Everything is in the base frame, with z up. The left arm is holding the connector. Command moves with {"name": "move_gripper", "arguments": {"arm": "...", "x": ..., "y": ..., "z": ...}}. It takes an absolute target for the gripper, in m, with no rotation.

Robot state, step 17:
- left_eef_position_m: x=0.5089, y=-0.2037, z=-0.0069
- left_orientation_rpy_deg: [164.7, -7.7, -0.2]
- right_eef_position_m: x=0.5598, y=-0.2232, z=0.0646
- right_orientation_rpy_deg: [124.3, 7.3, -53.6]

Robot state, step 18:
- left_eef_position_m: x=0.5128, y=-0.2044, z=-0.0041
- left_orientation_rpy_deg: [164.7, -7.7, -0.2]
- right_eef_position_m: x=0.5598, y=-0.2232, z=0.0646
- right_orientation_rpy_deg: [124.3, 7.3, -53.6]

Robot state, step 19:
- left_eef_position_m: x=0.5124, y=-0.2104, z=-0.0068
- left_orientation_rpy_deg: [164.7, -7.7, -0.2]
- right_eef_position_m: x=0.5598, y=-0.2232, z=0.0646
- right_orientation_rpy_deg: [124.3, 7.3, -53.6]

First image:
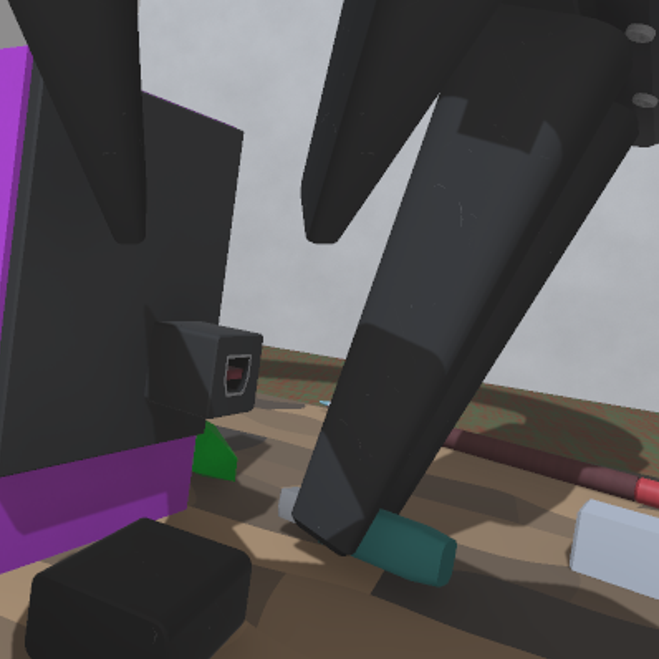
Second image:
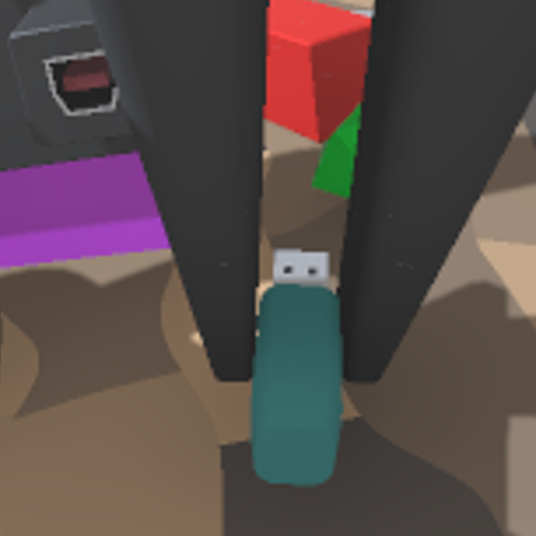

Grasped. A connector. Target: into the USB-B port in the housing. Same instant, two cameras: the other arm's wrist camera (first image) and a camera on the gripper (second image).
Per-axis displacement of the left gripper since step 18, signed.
x=-0.0004, y=-0.0060, z=-0.0027
